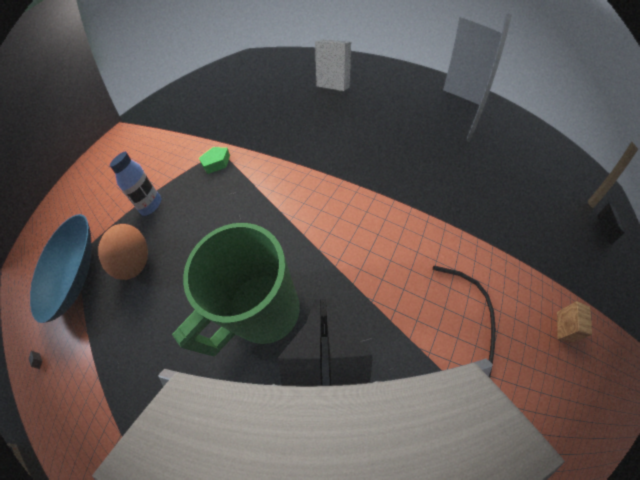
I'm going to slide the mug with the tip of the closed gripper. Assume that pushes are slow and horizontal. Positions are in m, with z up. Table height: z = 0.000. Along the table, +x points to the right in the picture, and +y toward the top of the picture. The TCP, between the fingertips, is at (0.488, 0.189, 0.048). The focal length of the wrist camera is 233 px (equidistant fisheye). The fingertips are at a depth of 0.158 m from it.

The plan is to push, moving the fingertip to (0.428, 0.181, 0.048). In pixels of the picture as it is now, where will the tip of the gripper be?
(240, 317)

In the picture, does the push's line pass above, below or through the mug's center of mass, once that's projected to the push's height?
Below it

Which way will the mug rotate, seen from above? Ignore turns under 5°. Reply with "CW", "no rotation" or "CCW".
CW
